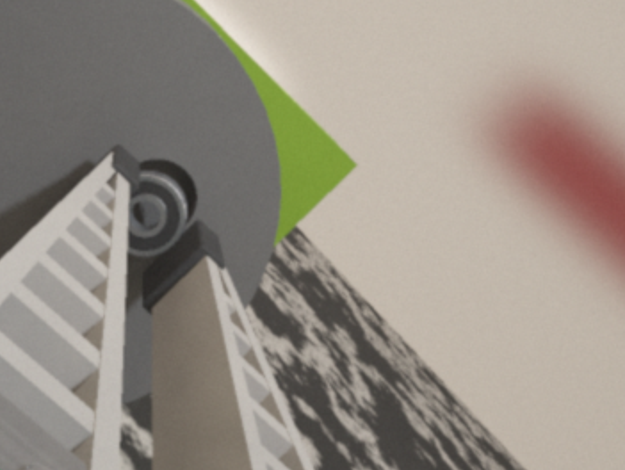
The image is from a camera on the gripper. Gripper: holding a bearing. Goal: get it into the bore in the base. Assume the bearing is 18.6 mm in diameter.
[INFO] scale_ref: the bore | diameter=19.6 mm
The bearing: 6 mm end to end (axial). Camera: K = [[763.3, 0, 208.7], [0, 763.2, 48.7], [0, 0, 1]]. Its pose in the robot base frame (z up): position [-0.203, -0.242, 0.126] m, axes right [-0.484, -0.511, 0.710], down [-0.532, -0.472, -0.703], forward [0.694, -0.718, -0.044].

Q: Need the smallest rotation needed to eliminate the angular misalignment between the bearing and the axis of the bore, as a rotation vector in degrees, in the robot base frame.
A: [-1, -2, 11]
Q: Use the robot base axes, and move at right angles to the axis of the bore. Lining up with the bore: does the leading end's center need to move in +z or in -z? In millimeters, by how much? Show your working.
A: Move right ≈ 2.1 mm, along [-0.41, -0.55, 0.73]
Move away from the camera ≈ -1.5 mm, along [-0.43, -0.58, -0.69]
z: 2.1 × 0.73 + -1.5 × -0.69 = 2.6 mm
Answer: +z, 2.6 mm
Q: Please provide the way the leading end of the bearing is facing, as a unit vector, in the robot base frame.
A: [0.68, -0.73, -0.03]
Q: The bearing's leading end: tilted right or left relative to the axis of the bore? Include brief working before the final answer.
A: Leading end at [147, 210]
10 mm back along its center line: [143, 219]
If it were straight, that would be at [147, 226]
The difference has a component of 4.6 px left
At about 4.56 px/mm, that's 4.6 / 4.56 = 1.0 mm
Its back end leans asin(1.0 / 10) = 6° that way, so its leading end points right
Answer: right
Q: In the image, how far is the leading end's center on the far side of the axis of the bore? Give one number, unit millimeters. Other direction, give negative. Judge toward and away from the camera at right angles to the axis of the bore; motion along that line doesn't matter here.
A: +1.5
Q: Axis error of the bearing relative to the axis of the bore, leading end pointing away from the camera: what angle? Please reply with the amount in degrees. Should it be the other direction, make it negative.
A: +9
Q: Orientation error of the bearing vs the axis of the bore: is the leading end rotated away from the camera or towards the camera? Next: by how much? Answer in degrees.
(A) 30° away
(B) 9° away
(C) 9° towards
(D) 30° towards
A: B
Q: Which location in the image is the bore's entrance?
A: [156, 198]
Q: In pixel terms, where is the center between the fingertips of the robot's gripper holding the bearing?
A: [141, 219]
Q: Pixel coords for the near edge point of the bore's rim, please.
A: [155, 158]
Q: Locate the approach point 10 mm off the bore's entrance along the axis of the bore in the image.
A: [157, 213]
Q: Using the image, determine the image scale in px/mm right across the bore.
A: 4.2
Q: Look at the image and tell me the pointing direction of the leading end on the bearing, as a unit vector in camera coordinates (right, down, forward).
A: [0.02, 0.01, 1.00]
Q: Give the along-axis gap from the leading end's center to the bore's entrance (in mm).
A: 3.5 mm
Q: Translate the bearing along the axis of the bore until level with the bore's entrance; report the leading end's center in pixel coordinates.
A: [147, 205]
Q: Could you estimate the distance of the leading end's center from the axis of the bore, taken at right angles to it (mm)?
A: 2.6 mm
